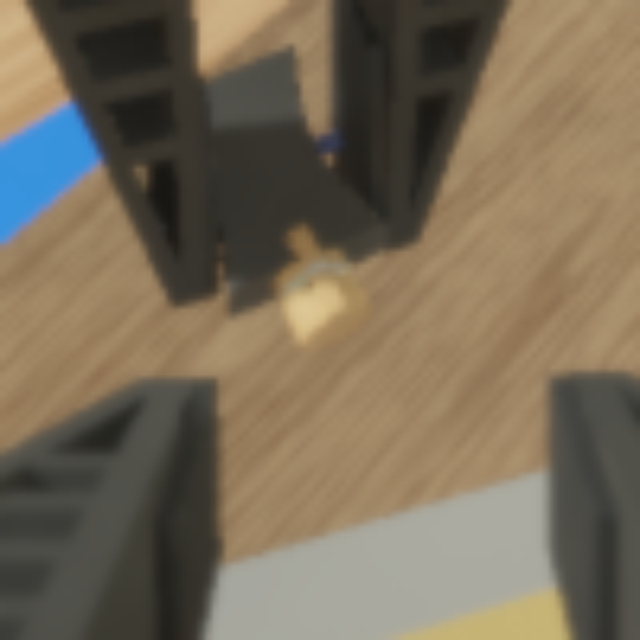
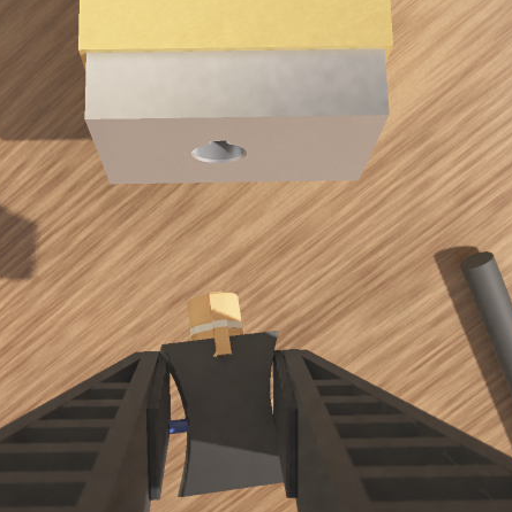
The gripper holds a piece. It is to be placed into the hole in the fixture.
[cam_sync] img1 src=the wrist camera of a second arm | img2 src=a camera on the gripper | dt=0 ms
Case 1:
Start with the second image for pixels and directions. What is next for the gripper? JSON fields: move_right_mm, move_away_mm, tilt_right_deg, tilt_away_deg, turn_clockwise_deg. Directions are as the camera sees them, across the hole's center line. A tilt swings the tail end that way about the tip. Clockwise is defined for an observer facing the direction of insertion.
{"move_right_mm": 1.6, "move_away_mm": -0.3, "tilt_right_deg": -7, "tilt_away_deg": 0, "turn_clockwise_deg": -6}
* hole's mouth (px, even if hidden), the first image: (402, 554)
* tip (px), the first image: (337, 328)
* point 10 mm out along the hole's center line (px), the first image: (371, 467)
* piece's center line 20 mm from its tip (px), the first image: (261, 178)
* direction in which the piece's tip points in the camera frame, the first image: [0.44, 0.82, -0.36]
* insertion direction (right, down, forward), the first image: [0.33, 0.86, -0.40]
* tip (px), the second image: (212, 298)
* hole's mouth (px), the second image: (219, 153)
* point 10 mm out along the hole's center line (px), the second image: (220, 207)
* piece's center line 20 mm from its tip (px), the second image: (228, 415)
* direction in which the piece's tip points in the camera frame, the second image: [-0.14, -0.96, 0.24]
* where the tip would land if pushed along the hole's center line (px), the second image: (210, 154)
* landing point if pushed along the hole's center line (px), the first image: (415, 551)
